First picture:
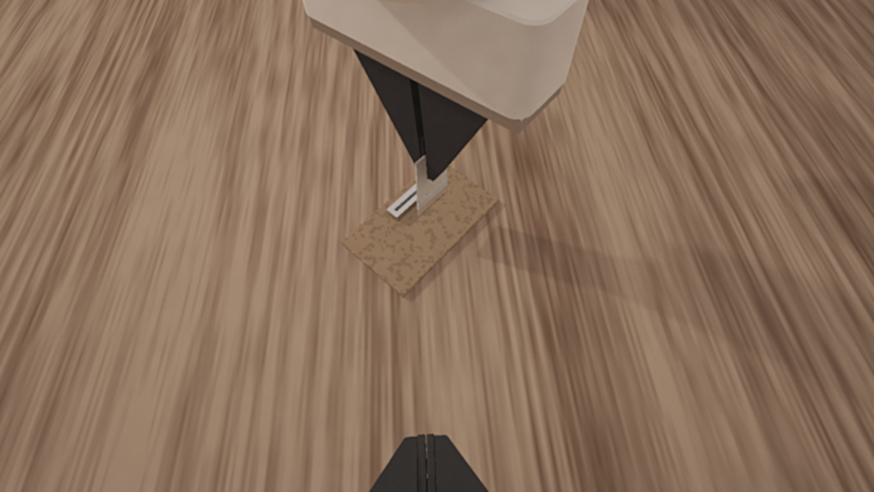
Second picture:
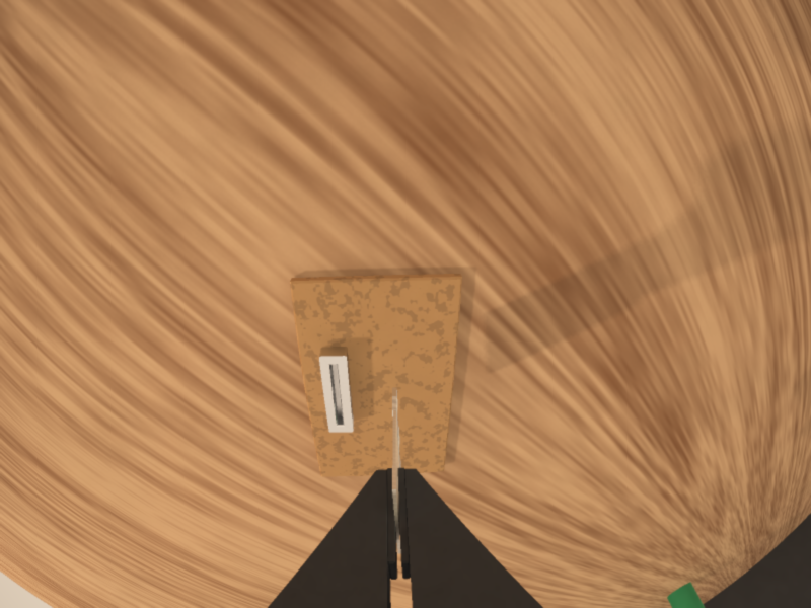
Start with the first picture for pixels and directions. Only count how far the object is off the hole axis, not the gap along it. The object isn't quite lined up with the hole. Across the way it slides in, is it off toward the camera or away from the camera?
toward
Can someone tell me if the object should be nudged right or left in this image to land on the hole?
It should be nudged left.
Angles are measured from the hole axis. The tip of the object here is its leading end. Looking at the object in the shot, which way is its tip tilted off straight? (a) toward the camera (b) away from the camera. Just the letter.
a
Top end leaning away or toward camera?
away
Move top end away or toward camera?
toward
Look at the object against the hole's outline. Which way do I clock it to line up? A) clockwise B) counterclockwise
A
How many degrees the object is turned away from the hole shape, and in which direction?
2° counterclockwise
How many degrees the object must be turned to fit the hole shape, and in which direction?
2° clockwise
